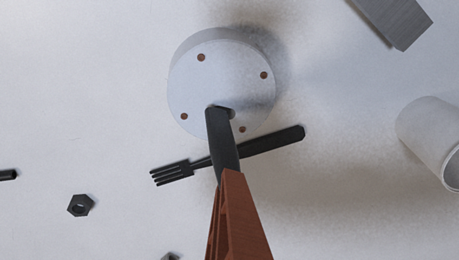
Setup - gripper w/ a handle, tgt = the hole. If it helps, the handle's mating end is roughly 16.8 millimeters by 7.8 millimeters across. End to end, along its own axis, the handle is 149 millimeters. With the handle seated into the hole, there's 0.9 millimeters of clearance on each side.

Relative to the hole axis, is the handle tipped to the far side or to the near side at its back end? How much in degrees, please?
0°
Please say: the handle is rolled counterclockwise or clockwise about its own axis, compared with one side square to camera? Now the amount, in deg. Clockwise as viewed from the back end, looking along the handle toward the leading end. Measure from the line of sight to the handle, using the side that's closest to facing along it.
clockwise, 27°
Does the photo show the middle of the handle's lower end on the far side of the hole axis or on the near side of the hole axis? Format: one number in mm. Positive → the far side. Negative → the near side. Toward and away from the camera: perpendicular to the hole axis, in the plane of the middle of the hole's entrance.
-5.8
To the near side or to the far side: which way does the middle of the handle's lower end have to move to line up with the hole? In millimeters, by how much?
far side, 5.8 mm
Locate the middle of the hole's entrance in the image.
[223, 112]
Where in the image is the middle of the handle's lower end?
[215, 110]
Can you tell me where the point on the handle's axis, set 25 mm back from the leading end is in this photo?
[219, 128]
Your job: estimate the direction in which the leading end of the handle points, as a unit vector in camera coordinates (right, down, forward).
[-0.13, -0.50, 0.86]
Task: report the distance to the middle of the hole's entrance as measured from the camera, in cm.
23.0 cm
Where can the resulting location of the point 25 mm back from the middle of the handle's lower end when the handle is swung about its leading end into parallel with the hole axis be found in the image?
[219, 128]
